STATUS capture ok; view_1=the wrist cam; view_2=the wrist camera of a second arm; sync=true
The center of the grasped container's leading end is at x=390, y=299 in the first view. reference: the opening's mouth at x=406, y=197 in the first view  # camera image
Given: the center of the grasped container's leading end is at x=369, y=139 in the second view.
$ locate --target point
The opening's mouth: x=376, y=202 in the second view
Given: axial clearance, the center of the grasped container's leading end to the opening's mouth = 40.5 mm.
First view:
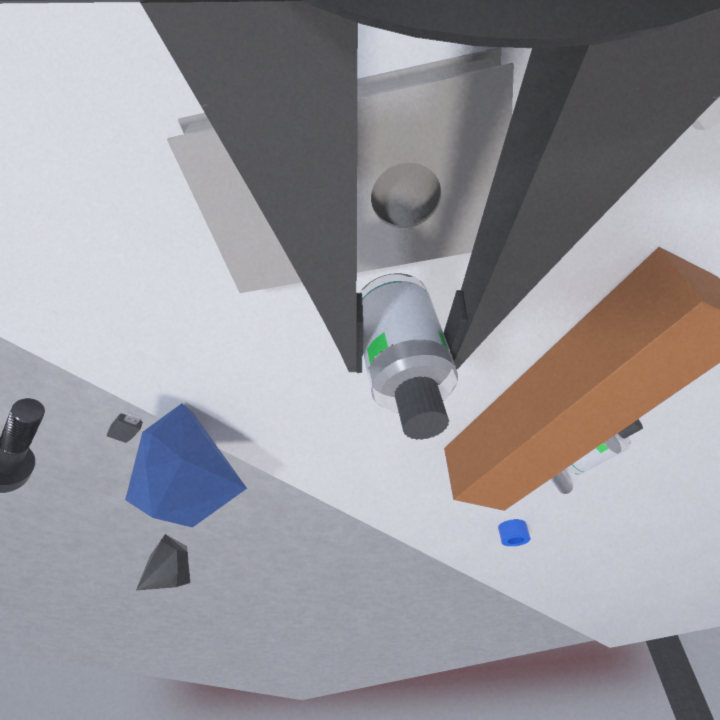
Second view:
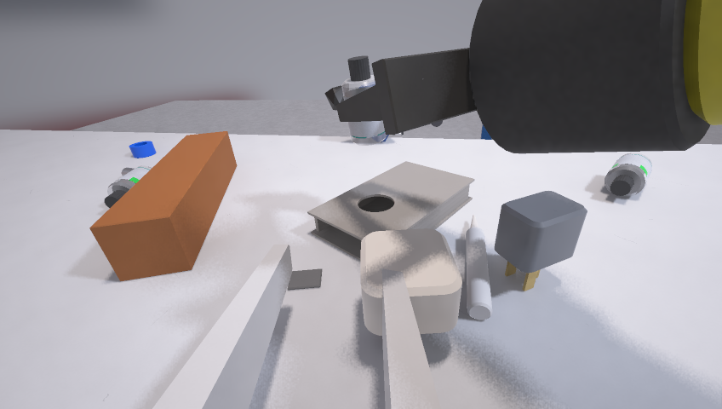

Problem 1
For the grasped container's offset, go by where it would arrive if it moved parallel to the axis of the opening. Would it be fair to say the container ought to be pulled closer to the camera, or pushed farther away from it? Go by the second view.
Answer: pulled

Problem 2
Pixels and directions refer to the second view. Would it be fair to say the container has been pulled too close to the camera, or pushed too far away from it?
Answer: pushed

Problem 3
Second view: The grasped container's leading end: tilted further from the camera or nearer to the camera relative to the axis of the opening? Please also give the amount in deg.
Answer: 3 deg further

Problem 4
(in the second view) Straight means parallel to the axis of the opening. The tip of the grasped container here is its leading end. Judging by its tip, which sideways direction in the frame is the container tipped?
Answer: Right

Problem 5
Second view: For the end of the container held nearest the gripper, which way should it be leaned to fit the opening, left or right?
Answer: right
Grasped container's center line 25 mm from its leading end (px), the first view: x=405, y=353
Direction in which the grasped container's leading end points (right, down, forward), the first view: [-0.14, -0.72, 0.68]
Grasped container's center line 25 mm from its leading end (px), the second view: x=364, y=102
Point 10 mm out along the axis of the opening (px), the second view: x=375, y=190
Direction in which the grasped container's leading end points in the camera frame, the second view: [0.13, 0.83, 0.54]
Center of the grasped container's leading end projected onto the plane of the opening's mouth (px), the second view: x=372, y=192
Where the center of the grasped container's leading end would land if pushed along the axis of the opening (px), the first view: x=382, y=232
